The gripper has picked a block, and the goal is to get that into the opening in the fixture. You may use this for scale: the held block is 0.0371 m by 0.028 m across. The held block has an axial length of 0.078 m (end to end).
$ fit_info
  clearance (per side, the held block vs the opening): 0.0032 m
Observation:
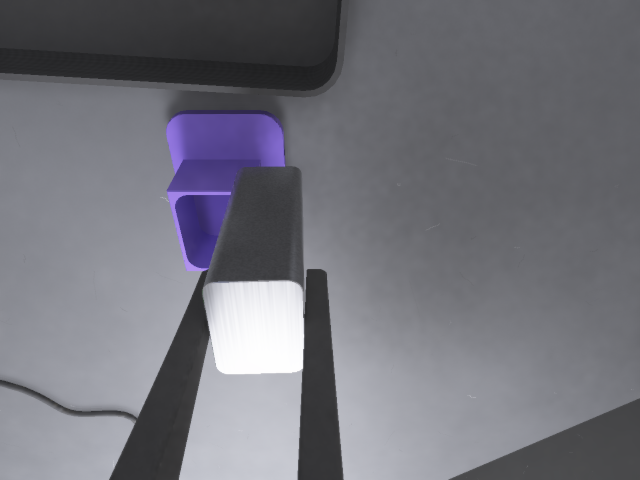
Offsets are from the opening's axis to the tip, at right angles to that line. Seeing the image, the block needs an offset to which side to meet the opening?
The left
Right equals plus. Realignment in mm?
-21 mm
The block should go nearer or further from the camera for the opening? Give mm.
Further, 25 mm.
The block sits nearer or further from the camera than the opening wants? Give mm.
Nearer, 25 mm.
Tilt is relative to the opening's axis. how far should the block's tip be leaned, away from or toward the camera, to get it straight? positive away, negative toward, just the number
-5°
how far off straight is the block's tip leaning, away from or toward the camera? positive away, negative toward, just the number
+5°
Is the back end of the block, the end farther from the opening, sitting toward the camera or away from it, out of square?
Toward the camera
